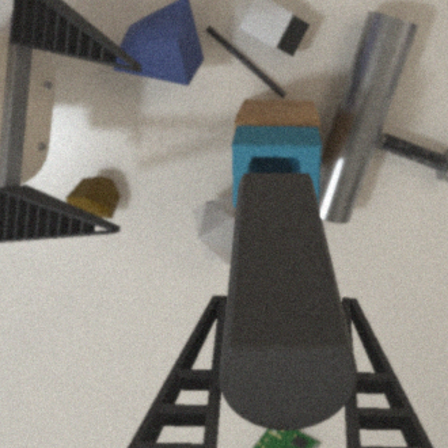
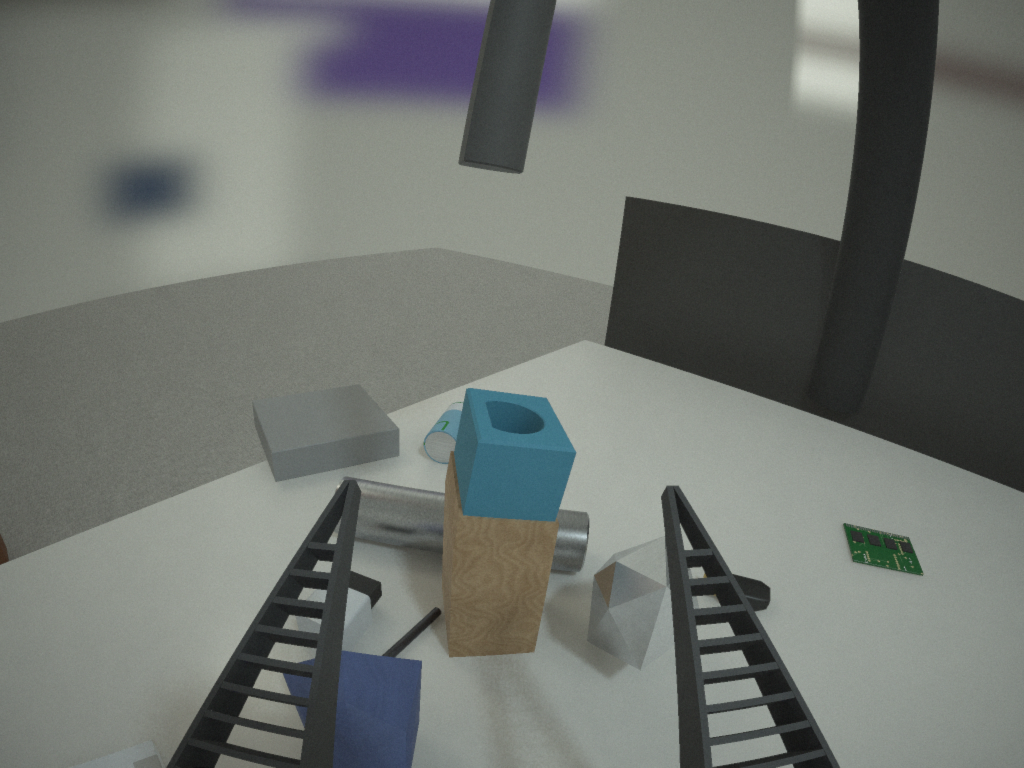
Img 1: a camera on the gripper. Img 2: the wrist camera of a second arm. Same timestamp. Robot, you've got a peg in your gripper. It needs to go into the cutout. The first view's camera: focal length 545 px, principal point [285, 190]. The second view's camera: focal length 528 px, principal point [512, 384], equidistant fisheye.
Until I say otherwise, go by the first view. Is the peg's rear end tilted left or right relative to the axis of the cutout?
Right
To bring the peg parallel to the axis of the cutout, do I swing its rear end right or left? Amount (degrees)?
Left, 2 deg
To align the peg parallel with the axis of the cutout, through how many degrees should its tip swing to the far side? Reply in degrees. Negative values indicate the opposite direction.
-1
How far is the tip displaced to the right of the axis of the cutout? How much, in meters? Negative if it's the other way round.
+0.0010
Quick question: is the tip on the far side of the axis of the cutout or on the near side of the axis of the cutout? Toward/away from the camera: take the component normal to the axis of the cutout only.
Near side
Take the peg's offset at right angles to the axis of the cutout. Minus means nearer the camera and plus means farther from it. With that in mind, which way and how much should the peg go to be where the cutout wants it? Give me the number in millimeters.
+26.1 mm
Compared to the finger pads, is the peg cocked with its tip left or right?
Left
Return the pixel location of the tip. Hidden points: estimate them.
[276, 192]
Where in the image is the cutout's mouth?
[274, 171]
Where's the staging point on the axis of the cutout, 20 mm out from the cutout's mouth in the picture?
[273, 188]
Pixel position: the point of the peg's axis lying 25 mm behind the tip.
[278, 226]
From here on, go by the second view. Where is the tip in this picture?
[483, 166]
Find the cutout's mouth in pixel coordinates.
[509, 415]
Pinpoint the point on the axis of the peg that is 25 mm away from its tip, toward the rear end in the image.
[497, 91]
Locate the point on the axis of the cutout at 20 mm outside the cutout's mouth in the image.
[521, 364]
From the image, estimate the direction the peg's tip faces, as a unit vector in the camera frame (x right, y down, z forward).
[-0.18, 0.93, 0.33]
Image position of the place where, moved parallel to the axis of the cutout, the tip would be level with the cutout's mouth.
[437, 405]
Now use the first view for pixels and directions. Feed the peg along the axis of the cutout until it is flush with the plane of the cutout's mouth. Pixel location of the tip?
[278, 120]
